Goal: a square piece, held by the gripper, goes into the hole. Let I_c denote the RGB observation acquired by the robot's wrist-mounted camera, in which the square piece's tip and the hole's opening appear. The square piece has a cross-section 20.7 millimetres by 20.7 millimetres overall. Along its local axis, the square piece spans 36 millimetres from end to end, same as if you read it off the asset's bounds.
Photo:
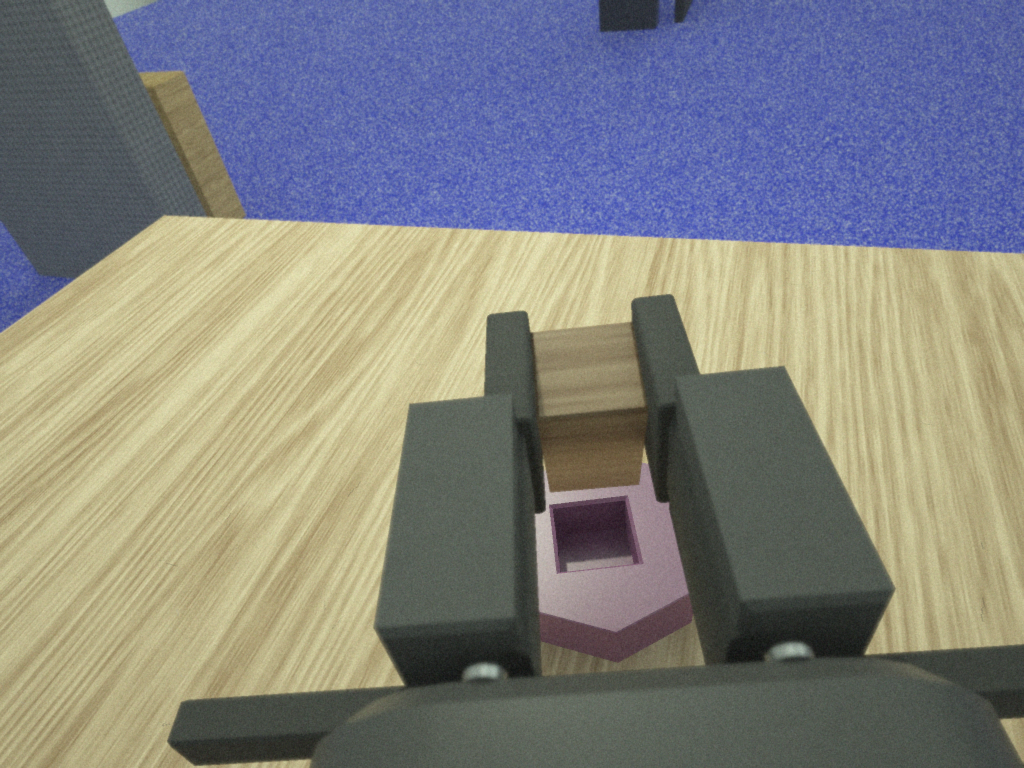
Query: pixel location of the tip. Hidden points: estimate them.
(589, 449)

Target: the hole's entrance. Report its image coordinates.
(593, 532)

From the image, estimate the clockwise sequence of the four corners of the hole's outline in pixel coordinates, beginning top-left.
(552, 506), (625, 498), (639, 561), (559, 570)

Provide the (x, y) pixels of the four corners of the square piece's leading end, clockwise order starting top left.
(546, 418), (624, 410), (636, 483), (552, 491)

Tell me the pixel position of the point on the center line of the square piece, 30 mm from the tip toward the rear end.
(587, 384)

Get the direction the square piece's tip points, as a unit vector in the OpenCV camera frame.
[0.12, 0.52, 0.85]

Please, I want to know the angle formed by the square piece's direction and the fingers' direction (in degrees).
73°

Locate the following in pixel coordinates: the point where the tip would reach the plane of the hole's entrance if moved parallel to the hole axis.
(596, 547)

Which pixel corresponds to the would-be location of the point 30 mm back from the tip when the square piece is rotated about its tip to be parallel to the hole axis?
(582, 353)

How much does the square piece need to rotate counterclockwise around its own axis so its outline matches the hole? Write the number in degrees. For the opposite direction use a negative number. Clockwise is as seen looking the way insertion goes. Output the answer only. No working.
2

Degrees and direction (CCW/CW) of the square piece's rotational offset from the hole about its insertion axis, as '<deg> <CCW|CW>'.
2 CW

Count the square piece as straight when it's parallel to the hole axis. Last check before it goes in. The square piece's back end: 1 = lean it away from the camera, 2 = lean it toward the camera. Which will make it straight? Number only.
1

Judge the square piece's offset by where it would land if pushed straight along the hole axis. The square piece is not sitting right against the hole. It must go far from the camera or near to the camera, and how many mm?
Far from the camera, by 5 mm.

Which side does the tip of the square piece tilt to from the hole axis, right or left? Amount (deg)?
left, 1°
